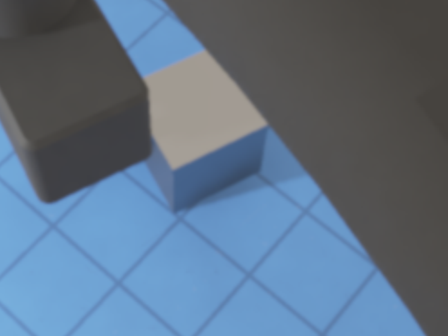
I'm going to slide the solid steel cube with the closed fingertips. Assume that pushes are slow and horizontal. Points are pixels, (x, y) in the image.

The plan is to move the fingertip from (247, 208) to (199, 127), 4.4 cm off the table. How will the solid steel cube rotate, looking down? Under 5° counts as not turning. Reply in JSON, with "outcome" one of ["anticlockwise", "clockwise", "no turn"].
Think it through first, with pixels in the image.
In the image, it goes mostly up.
The center of mass is at (194, 130). Projected to the push's height, it's at (195, 119).
The push's line passes through the center of mass.
Pushing up, through the center of mass, slides it with almost no turn.
Answer: {"outcome": "no turn"}
